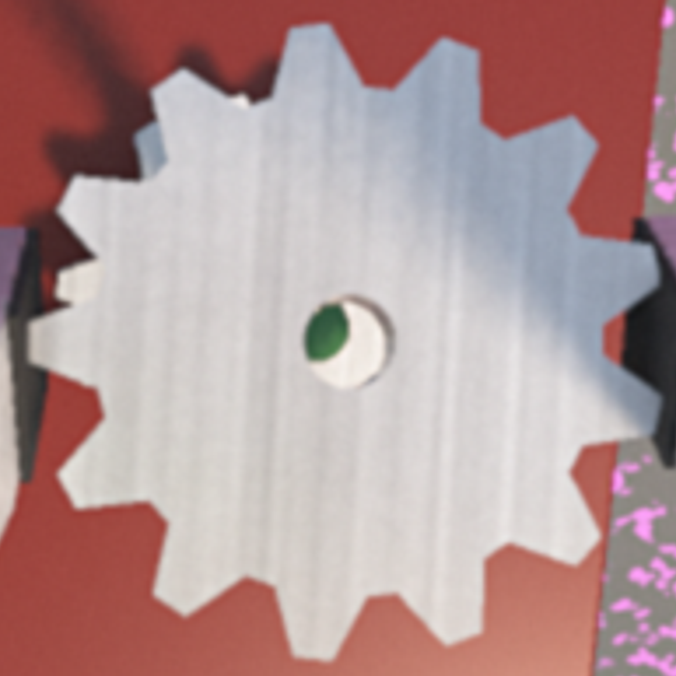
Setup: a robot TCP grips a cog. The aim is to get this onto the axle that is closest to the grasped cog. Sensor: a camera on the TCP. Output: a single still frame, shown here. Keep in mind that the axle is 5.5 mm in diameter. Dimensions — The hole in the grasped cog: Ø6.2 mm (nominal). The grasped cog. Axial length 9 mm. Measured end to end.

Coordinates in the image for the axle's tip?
(316, 328)
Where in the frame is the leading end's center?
(340, 345)
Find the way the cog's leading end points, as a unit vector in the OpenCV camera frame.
[-0.03, 0.02, 1.00]
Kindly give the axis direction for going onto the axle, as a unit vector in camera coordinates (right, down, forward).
[-0.11, -0.10, 0.99]
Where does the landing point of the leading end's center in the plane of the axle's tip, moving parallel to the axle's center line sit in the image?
(315, 330)
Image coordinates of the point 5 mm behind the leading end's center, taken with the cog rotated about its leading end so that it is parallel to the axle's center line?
(351, 351)
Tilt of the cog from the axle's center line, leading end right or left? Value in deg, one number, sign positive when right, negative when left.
+5
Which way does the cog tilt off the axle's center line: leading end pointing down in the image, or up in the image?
down
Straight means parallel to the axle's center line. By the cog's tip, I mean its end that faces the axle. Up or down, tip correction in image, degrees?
Up 7°
